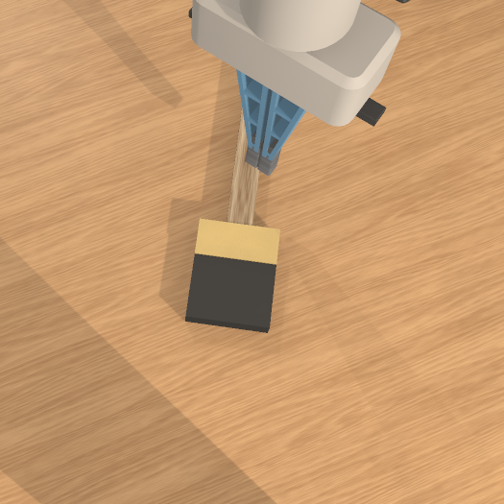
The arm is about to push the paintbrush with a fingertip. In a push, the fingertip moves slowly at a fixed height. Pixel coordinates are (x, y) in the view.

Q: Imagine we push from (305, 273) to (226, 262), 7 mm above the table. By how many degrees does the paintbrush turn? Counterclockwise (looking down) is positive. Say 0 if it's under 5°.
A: -20
